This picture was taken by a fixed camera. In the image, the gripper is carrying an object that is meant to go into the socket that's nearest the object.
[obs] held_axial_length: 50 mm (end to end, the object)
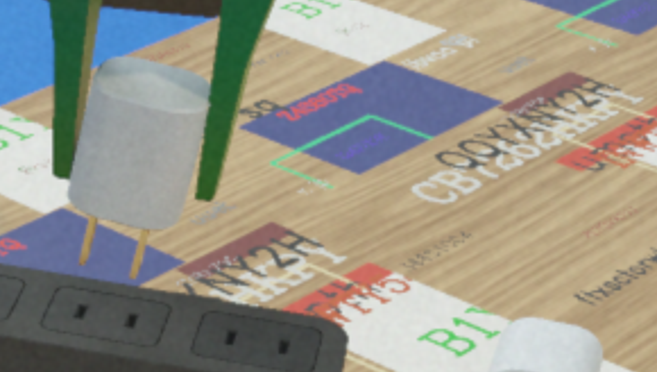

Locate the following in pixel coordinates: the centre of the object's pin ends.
(109, 266)
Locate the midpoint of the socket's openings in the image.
(106, 316)
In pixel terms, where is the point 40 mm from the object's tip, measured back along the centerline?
(145, 119)
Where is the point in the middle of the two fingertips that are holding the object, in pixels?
(134, 187)
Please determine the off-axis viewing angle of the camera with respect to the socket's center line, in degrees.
61°
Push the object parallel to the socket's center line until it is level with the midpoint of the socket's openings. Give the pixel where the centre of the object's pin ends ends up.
(103, 316)
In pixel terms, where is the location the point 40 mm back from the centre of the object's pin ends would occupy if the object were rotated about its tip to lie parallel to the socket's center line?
(126, 115)
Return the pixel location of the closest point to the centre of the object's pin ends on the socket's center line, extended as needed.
(111, 266)
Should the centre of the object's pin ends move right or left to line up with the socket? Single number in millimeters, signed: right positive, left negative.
1
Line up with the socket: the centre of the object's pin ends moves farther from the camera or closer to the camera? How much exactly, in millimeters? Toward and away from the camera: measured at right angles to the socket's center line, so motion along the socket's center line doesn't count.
0 mm
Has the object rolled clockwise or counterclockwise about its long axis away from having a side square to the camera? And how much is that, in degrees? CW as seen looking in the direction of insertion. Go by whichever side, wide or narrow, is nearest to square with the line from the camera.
Clockwise, 5°
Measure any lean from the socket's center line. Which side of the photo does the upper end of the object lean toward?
The right.
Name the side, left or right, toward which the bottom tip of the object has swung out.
left
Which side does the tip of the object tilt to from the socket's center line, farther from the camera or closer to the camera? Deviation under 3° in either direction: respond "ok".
ok
